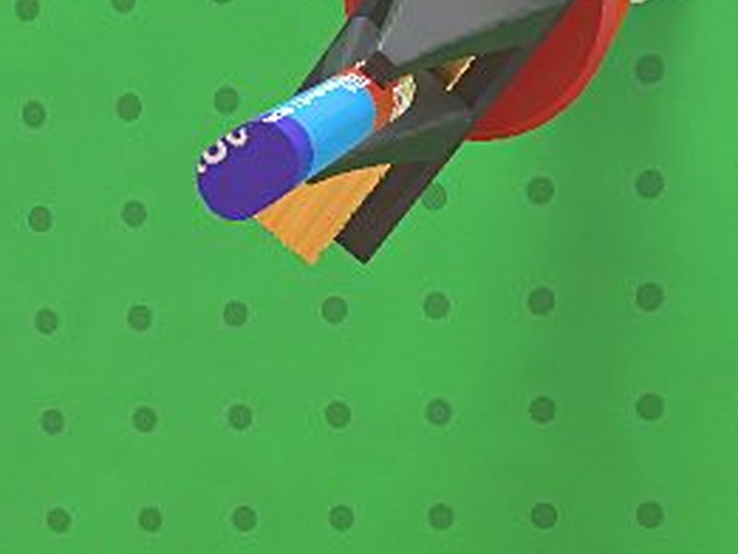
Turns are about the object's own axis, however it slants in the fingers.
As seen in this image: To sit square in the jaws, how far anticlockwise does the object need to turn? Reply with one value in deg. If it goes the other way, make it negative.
17
